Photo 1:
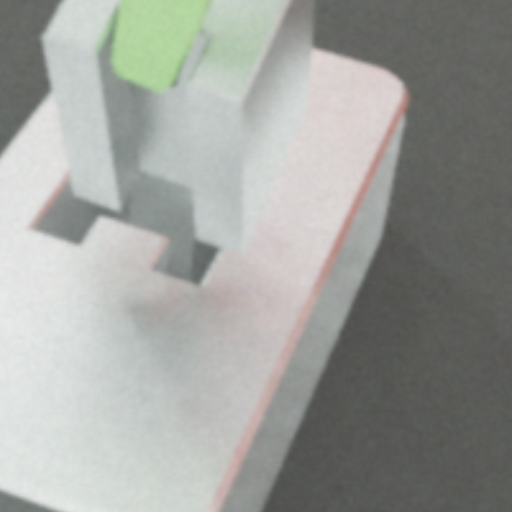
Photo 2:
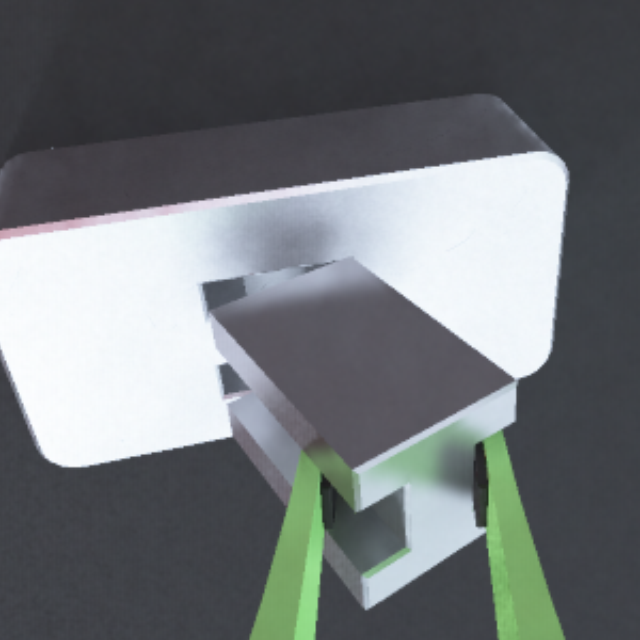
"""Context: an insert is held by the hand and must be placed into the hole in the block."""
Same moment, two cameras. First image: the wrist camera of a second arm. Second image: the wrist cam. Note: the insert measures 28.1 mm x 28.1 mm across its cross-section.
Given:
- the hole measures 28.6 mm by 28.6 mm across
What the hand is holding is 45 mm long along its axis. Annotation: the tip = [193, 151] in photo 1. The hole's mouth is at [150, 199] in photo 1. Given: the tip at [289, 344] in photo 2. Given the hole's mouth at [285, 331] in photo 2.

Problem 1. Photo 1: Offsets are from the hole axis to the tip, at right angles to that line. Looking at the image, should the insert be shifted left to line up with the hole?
Yes

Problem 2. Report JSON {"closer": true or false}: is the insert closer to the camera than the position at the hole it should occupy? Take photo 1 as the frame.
{"closer": true}

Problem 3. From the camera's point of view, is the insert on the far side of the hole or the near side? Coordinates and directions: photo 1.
The near side

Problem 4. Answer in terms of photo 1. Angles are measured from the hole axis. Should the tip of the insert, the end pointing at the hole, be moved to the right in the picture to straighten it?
No

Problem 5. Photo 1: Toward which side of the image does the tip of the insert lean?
Right

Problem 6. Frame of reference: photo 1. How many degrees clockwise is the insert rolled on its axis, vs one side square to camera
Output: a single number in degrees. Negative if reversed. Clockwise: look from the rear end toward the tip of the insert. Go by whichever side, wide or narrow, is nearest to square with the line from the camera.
26

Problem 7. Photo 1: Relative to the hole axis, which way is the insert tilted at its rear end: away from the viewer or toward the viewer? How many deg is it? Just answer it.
21 deg toward

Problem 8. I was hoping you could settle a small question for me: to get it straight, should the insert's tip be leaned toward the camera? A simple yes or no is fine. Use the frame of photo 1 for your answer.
Yes
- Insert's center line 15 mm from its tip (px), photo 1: [190, 102]
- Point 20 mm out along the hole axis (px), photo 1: [158, 102]
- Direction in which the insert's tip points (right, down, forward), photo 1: [0.00, 0.55, 0.84]
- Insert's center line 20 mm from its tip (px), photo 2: [348, 402]
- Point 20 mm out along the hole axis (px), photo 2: [299, 398]
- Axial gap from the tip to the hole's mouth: 12.4 mm
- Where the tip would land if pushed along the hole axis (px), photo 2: [281, 305]
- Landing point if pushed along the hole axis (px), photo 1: [187, 210]
